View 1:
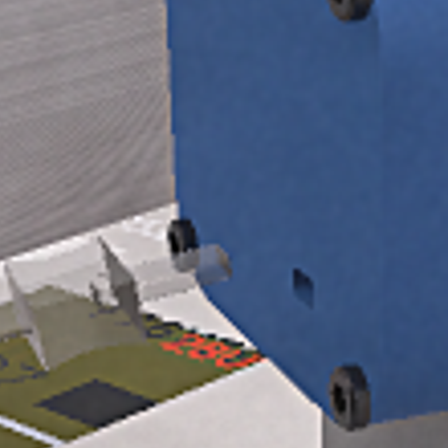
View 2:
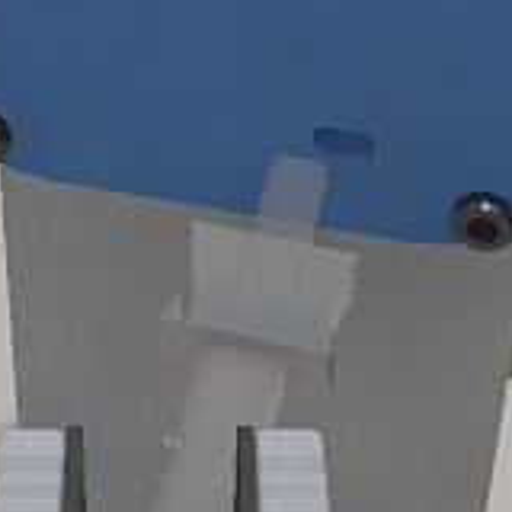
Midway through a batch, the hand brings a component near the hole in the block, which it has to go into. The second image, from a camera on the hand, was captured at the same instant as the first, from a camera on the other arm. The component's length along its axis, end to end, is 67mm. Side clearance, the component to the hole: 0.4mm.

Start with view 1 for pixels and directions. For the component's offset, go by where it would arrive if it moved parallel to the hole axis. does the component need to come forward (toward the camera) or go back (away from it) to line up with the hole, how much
forward, 1.9 mm
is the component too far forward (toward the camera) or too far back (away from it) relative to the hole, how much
too far back, 1.9 mm
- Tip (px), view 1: [224, 260]
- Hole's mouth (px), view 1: [303, 288]
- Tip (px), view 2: [300, 166]
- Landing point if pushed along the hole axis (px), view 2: [313, 114]
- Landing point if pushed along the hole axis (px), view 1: [291, 250]
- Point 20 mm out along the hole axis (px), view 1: [123, 316]
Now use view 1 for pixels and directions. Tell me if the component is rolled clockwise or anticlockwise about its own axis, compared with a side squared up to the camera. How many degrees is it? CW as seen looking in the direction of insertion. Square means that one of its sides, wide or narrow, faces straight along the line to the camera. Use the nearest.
Can't tell exactly from this view: probably between 45° clockwise and 8° clockwise. A closer look or another angle would help.
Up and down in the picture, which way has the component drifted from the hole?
Up
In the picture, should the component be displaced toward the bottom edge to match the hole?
Yes
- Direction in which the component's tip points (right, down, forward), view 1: [0.95, -0.28, 0.16]
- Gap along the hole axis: 7.7 mm
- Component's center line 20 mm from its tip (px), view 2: [250, 340]
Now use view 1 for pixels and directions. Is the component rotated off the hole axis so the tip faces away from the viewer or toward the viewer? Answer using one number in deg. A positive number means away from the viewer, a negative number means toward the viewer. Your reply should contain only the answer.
-5
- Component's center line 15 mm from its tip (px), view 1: [88, 297]
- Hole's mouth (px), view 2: [343, 143]
